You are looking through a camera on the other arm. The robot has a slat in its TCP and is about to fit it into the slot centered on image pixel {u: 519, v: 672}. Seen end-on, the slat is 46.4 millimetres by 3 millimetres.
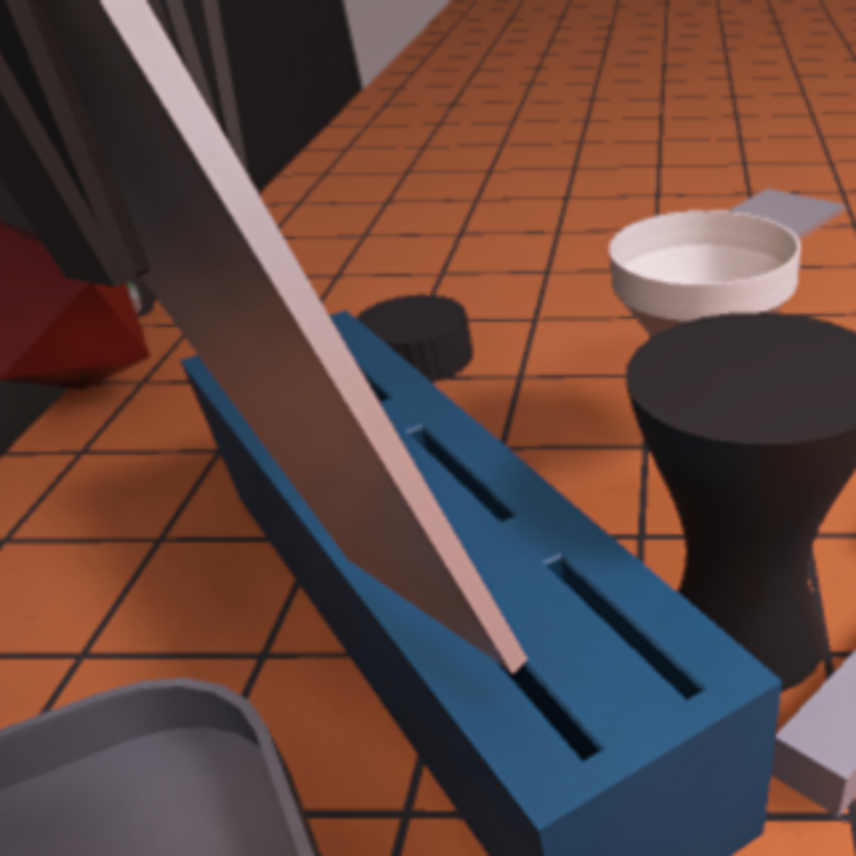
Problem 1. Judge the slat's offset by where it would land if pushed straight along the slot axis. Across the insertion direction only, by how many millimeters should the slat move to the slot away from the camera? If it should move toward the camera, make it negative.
+1.2 mm
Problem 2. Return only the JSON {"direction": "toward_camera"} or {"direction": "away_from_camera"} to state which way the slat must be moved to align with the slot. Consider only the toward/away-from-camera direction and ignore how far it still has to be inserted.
{"direction": "away_from_camera"}
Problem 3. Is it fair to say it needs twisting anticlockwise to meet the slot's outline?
No
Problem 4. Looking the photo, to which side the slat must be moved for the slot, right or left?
Right
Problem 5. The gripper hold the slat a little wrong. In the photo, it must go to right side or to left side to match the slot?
Right side
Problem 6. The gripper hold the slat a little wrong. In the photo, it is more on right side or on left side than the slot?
Left side
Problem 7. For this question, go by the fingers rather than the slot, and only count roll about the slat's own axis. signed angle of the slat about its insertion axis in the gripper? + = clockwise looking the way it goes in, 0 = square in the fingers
+18°
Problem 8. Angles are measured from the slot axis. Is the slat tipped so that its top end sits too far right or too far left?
left
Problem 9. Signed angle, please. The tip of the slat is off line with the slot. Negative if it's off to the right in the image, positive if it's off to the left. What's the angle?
-14°
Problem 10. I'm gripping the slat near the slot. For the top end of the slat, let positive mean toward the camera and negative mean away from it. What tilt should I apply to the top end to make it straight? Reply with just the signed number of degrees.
-2
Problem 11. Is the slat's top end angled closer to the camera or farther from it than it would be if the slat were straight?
It's angled closer to the camera.
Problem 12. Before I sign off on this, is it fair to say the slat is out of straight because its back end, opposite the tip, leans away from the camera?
No
